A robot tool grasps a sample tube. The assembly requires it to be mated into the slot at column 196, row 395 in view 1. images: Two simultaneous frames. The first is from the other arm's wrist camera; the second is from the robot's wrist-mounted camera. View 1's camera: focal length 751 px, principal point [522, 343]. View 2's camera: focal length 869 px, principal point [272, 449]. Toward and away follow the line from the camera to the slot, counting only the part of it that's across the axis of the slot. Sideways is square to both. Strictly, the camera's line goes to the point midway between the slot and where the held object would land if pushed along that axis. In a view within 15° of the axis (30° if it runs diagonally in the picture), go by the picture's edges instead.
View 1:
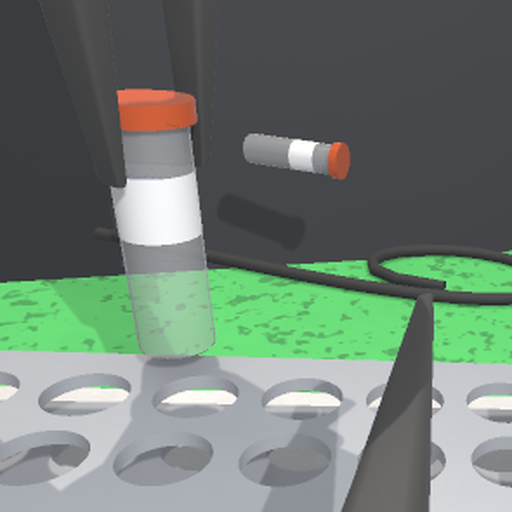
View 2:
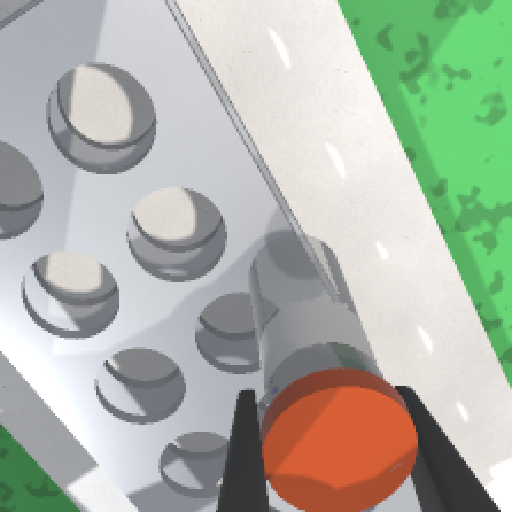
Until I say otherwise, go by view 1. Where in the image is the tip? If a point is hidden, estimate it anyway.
[178, 345]
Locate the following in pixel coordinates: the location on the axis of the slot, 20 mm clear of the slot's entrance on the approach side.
[188, 331]
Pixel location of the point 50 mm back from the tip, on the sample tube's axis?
[153, 177]
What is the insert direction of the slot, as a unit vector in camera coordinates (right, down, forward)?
[-0.09, 0.89, 0.46]
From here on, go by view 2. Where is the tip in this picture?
[294, 276]
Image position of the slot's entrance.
[241, 334]
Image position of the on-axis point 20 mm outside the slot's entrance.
[245, 376]
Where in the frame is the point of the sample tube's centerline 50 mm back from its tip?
[323, 388]
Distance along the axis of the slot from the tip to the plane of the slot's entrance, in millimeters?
6 mm
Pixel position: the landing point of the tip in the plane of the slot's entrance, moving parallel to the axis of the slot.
[291, 266]
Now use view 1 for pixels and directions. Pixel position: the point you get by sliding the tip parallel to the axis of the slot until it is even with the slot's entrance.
[180, 362]
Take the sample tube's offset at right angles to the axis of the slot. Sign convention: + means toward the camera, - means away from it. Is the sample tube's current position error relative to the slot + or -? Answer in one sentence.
The error is -.
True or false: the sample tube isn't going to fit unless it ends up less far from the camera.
True
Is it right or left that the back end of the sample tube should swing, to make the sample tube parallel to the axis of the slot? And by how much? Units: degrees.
Right, 1 degree
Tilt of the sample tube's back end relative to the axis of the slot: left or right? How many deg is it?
Left, 1 degree
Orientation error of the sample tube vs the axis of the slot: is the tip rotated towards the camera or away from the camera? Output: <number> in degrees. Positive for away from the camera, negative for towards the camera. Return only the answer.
-1
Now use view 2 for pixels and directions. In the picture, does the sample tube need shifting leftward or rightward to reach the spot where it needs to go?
It needs shifting leftward.
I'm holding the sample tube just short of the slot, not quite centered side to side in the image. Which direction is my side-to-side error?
Rightward.
